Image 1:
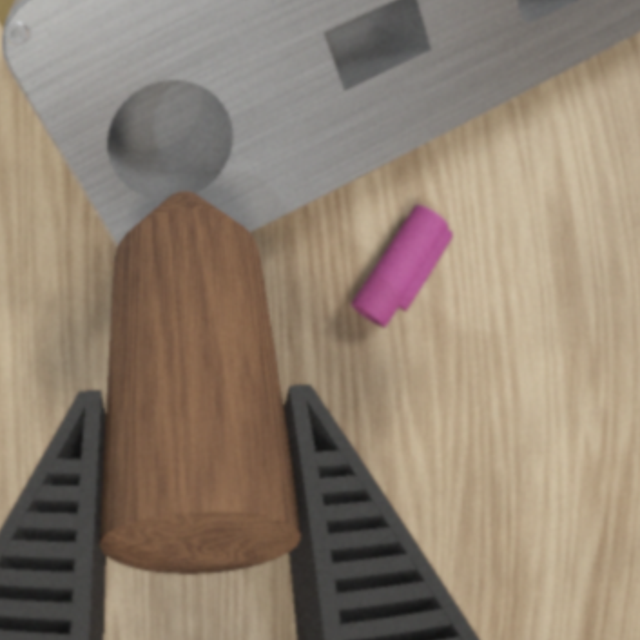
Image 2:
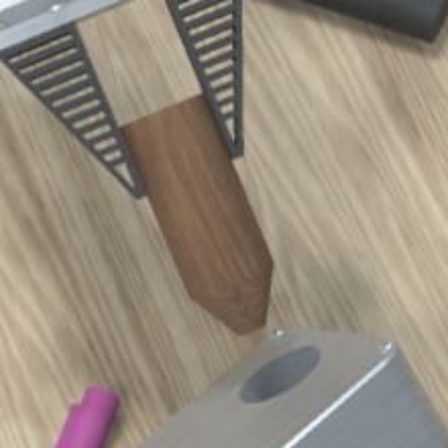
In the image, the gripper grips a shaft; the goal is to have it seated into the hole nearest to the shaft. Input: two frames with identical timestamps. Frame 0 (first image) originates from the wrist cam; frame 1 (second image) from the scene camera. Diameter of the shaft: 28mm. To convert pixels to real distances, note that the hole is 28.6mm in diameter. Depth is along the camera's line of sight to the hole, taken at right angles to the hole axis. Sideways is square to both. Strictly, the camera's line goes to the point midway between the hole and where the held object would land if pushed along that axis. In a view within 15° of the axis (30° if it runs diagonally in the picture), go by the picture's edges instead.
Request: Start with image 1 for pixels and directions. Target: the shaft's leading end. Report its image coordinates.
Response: x=183, y=207
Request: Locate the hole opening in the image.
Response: x=171, y=142
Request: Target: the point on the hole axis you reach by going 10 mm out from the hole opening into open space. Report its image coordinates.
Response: x=179, y=158
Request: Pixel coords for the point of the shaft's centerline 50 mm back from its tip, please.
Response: x=194, y=415
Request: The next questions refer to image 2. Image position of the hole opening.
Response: x=280, y=374
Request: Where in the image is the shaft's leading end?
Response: x=252, y=330
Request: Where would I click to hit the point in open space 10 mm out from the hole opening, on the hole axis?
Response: x=263, y=348
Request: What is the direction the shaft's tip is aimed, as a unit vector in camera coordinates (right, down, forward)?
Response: [0.38, 0.91, 0.15]
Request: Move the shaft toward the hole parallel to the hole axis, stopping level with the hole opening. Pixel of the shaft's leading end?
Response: x=274, y=364
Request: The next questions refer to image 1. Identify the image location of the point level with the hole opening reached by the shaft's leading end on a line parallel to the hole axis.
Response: x=172, y=182
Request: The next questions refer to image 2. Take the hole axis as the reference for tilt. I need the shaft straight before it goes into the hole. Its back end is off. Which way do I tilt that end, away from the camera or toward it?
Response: Toward the camera.
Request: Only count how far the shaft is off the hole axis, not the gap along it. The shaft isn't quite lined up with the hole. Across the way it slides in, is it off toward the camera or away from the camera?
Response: away
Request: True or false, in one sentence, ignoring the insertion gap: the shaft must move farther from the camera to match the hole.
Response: False, it must not move farther from the camera.
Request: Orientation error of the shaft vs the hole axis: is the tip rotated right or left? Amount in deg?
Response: Left, 9°
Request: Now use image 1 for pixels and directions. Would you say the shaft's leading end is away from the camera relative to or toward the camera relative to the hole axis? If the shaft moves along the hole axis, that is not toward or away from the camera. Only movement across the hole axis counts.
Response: Away
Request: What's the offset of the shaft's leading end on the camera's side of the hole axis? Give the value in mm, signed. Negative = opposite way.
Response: -9.1
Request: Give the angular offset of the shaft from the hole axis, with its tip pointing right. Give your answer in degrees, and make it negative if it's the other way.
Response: 14
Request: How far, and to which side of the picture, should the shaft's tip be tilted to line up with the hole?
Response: 14° to the left
